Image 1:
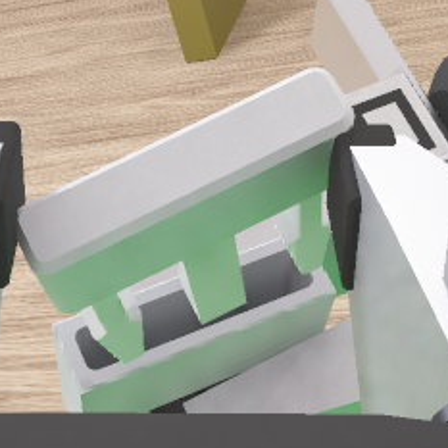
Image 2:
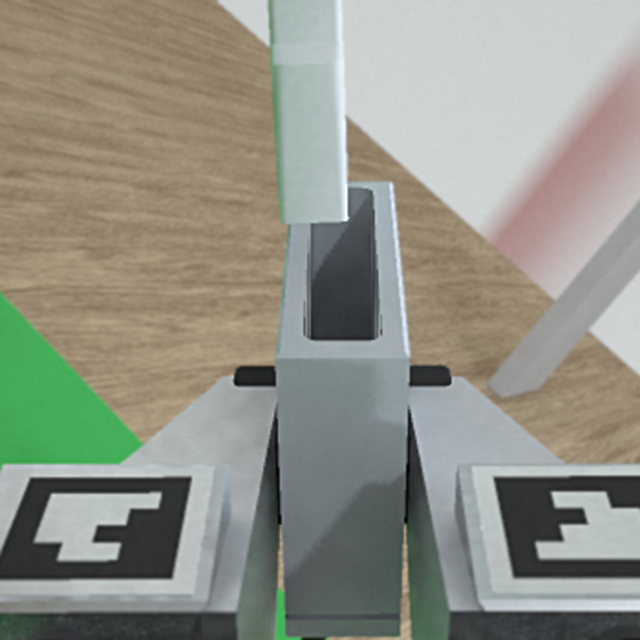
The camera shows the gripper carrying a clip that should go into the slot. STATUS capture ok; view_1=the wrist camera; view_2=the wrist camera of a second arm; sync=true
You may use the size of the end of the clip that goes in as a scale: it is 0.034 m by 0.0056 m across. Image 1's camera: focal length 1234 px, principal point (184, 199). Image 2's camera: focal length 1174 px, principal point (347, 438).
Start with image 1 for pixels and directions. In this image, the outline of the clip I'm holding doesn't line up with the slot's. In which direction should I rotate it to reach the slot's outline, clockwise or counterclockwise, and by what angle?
Clockwise, 1.9°.
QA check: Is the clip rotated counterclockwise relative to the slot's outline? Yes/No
Yes
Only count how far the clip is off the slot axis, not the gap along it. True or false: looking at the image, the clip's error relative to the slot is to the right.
True
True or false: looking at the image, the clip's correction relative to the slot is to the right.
False
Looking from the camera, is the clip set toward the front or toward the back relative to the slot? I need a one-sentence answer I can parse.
It is set toward the front.
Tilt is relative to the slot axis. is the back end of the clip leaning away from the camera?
no
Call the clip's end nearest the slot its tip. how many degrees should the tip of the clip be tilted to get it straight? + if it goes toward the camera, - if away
+6.3°
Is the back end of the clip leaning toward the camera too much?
Yes
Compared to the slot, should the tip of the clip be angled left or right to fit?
Left.
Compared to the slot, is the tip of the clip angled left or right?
Right.
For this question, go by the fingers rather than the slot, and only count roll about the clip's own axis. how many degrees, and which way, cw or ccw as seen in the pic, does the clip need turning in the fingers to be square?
26.0° cw
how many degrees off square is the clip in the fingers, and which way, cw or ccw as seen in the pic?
26.0° ccw
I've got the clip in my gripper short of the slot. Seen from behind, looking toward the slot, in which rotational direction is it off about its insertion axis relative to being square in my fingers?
Counter-clockwise
